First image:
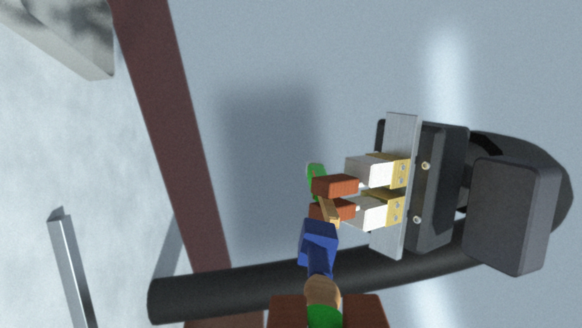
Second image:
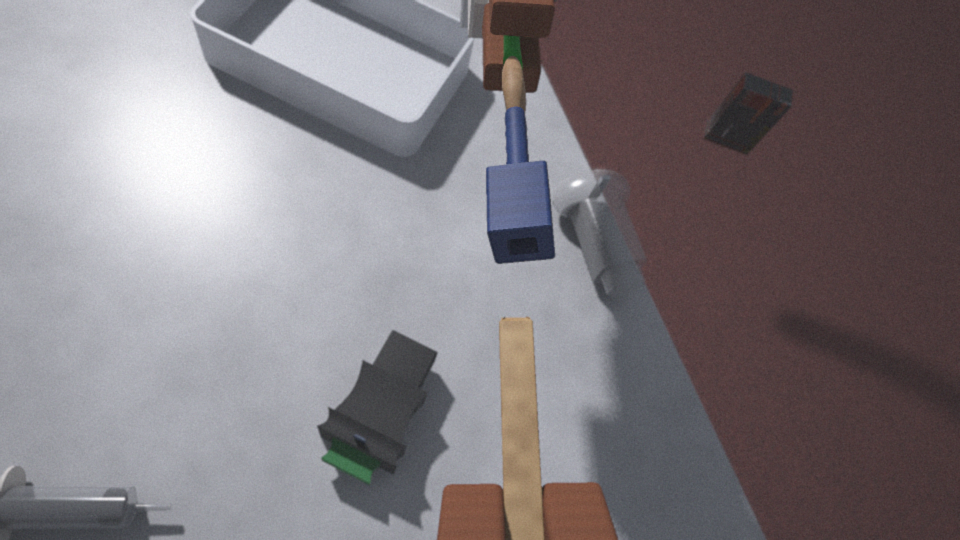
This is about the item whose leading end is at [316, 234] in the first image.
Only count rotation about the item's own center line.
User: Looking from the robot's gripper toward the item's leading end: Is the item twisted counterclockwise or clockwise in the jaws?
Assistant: clockwise
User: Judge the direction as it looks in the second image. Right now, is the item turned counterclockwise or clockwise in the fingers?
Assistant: counterclockwise
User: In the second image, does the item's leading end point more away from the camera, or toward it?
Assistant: toward
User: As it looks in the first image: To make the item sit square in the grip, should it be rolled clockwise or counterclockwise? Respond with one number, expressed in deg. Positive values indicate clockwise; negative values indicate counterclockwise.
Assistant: -14
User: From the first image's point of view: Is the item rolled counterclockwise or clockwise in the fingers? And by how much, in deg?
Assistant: clockwise, 14°
